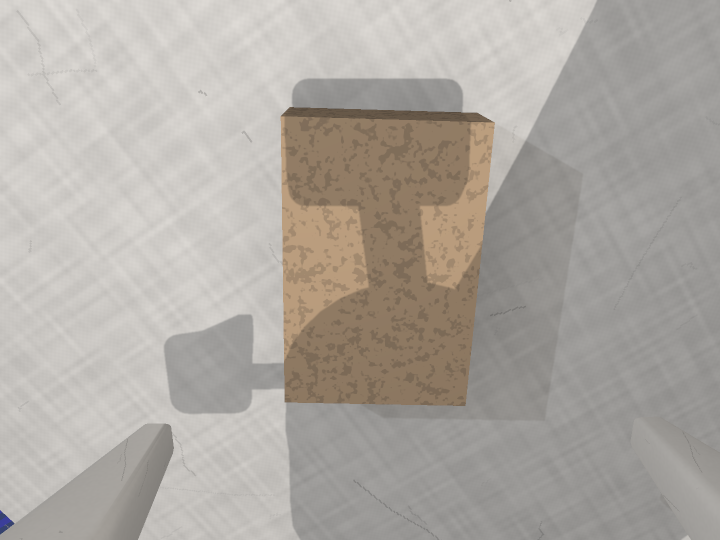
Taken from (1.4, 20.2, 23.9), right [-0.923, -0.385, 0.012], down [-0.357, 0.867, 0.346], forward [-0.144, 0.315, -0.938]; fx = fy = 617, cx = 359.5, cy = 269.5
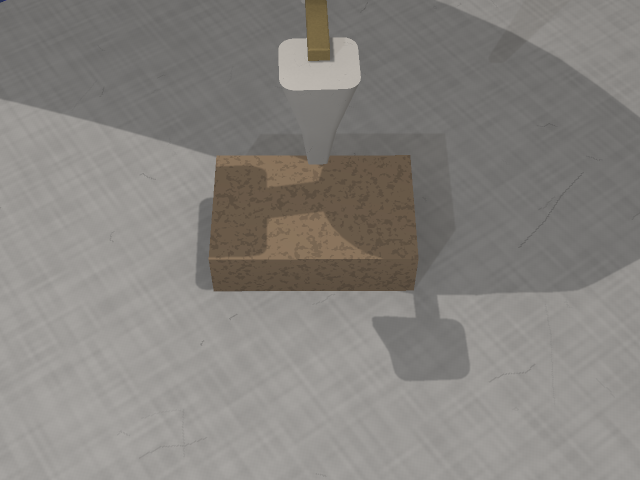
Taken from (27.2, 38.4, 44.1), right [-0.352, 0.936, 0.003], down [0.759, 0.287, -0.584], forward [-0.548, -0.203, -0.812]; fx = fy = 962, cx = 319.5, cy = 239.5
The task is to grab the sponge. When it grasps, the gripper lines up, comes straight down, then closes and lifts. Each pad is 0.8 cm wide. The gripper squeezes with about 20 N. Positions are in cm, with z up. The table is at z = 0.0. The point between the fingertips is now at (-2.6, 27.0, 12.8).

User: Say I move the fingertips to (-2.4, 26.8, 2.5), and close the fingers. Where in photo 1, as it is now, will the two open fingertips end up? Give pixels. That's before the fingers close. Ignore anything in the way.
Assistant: (245, 264) and (511, 261)

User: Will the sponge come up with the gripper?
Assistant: Yes.

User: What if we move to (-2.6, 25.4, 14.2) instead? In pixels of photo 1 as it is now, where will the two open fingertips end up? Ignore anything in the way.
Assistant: (176, 415) and (711, 408)

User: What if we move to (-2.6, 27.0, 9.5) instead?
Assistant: (206, 363) and (580, 358)
